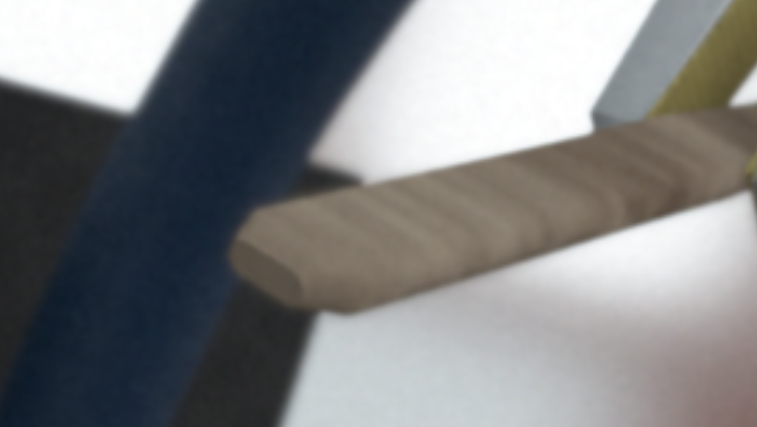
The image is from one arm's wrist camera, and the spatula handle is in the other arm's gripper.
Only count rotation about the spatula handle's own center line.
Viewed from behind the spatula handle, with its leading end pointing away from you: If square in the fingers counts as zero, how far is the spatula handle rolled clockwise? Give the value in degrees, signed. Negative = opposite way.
-9

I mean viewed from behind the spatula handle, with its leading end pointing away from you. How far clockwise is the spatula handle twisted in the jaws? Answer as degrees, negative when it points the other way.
-9
